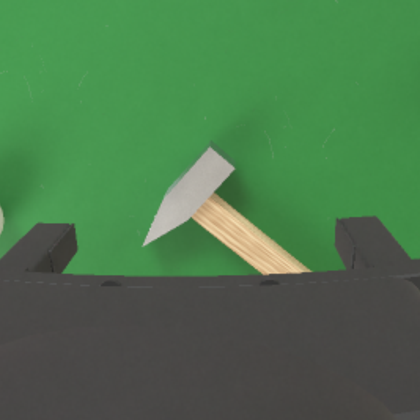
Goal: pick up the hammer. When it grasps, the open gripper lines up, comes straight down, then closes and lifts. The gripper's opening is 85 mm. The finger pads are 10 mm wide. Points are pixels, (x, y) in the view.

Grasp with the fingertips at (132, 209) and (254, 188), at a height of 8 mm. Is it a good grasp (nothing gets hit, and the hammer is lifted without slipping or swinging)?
Yes
